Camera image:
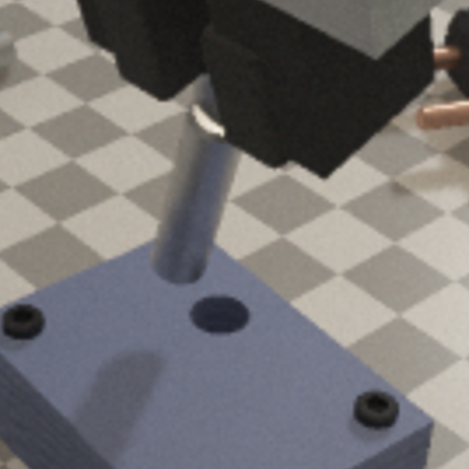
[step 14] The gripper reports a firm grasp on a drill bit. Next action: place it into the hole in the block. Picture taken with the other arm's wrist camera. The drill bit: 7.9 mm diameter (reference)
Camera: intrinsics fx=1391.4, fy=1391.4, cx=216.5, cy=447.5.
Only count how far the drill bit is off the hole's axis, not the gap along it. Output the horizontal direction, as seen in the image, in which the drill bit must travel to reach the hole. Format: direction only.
right

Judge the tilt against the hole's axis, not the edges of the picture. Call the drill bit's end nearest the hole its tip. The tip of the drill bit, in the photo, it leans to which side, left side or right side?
left

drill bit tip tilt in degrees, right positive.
-9

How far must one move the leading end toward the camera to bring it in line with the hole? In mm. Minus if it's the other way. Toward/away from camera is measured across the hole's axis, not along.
1.4

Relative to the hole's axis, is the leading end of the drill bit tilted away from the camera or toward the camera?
Away

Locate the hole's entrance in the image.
(219, 314)

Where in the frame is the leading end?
(177, 264)

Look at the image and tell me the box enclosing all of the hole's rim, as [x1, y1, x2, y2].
[189, 295, 250, 334]

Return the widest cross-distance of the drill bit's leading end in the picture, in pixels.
46

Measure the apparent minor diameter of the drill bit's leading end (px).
37

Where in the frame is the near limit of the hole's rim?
(219, 334)

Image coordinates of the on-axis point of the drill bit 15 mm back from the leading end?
(196, 196)

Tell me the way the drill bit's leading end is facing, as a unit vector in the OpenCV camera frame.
[-0.19, 0.47, 0.86]

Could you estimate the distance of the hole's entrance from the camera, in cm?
19.7 cm

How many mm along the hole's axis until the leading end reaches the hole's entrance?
7.6 mm

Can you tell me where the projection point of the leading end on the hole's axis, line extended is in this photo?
(221, 272)

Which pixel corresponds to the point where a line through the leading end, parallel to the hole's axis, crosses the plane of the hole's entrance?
(176, 306)

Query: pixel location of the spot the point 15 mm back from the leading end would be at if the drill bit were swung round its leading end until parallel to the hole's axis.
(178, 172)

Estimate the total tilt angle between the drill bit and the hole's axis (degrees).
19
